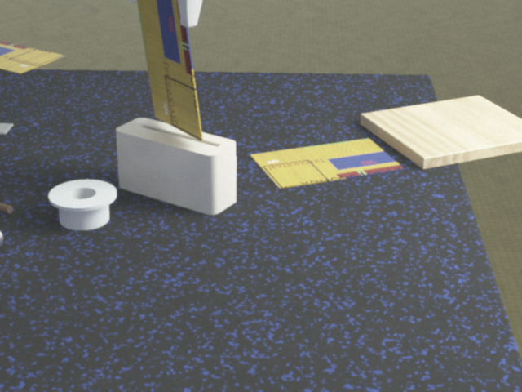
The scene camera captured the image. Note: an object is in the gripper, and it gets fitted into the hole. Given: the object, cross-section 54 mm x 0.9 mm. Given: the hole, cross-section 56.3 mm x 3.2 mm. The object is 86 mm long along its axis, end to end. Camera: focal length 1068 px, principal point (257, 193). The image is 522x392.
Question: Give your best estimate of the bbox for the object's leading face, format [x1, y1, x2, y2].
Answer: [156, 117, 201, 141]
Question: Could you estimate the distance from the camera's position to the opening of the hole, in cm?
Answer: 63.9 cm
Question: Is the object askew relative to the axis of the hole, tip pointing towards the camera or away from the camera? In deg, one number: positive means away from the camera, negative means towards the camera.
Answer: 1
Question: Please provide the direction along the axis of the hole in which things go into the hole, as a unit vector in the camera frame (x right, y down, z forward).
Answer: [0.00, 0.90, 0.43]
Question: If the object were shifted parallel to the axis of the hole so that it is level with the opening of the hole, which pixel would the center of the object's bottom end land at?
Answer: (178, 133)
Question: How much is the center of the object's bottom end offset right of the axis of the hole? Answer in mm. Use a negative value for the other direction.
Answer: -0.8
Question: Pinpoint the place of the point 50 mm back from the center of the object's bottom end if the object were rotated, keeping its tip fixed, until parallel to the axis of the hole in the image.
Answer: (175, 48)
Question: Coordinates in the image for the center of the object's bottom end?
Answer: (178, 129)
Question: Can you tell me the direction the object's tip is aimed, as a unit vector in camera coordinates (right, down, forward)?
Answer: [0.10, 0.89, 0.45]
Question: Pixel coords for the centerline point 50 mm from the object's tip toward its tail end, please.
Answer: (166, 49)
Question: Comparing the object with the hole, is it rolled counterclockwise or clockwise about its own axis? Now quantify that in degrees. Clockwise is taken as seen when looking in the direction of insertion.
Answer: clockwise, 22°
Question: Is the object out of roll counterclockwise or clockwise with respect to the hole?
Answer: clockwise
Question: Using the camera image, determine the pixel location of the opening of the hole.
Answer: (180, 135)
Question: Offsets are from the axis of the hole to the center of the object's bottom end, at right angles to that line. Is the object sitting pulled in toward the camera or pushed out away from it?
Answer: Pushed out away from the camera, 2.8 mm.
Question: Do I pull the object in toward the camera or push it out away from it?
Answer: Pull it in toward the camera, 2.8 mm.
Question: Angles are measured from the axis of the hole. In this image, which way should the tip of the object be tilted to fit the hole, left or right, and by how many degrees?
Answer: Left, 6 degrees
